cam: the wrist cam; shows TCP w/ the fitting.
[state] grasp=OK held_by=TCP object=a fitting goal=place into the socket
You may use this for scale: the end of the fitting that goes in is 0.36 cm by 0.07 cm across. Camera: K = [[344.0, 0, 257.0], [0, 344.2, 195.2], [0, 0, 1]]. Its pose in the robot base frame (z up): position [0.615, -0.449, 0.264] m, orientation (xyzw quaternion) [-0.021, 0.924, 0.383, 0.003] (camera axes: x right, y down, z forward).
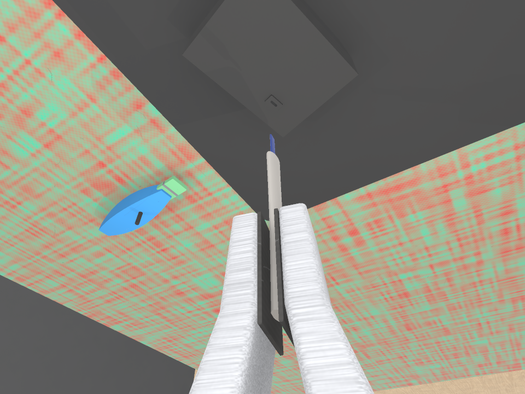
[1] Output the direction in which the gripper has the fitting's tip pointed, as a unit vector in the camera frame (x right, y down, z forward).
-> [0.00, -0.72, 0.69]

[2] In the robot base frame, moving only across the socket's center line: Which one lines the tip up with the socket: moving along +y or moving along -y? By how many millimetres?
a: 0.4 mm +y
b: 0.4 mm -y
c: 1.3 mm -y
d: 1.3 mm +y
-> d

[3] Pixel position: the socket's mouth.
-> (273, 103)

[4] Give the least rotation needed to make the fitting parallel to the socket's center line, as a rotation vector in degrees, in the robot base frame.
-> [1, 1, 0]

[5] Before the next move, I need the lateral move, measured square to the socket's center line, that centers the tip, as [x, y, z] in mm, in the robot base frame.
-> [-1.2, 1.3, 0.0]

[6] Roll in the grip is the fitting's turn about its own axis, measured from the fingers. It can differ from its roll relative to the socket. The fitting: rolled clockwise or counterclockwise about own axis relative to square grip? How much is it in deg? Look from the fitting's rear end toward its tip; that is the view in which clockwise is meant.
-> Can't tell exactly from this view: somewhere between 1 degree clockwise and 34 degrees counterclockwise. A closer look or another angle would help.

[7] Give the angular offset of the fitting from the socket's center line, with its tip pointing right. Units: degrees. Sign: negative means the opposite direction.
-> -1

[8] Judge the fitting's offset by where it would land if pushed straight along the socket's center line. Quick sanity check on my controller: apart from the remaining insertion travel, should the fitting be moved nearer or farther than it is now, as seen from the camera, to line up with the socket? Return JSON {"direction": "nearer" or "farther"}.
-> {"direction": "farther"}

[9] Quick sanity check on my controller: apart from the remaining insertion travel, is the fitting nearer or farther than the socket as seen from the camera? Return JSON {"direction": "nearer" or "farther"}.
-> {"direction": "nearer"}

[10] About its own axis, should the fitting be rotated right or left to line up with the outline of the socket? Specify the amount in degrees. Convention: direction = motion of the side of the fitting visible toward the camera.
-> Can't tell exactly from this view: probably between 46 degrees left and 11 degrees left. I'd look again from closer, or from another side.

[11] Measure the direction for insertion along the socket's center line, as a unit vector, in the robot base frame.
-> [0.00, 0.00, -1.00]

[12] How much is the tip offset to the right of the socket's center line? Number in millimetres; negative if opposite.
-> -1.0

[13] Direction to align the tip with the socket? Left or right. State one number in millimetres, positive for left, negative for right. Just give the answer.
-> -1.0

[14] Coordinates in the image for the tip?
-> (272, 137)

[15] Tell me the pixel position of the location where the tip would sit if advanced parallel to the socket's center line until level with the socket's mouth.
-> (271, 101)

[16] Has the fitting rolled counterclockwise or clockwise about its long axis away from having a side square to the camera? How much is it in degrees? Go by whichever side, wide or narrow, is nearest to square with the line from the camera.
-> Hard to tell from this view: somewhere between 5 degrees counterclockwise and 40 degrees counterclockwise. A closer look or another angle would help.

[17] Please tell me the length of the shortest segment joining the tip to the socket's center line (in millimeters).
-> 1.8 mm

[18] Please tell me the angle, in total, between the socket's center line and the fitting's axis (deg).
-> 2 degrees
